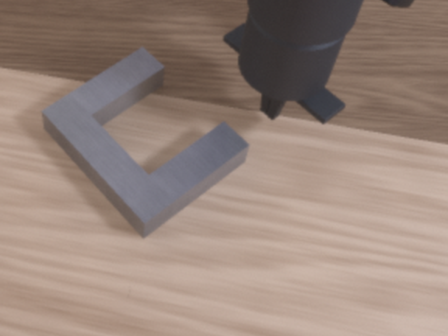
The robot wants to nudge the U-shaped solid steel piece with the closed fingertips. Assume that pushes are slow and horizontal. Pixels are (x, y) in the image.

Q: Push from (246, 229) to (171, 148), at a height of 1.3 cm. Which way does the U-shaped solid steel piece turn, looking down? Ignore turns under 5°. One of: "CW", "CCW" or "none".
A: CCW
